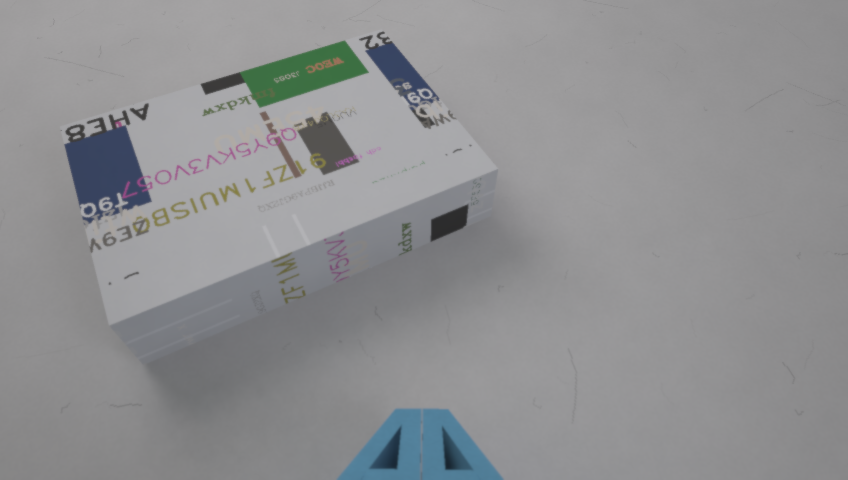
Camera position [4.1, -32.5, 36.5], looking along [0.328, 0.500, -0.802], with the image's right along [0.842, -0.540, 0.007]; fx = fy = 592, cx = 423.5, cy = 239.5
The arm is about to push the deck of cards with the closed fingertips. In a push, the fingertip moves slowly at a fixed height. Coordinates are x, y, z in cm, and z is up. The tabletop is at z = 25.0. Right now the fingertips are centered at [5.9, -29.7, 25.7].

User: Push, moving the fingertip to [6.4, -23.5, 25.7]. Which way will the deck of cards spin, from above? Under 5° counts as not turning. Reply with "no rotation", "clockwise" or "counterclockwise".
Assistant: no rotation
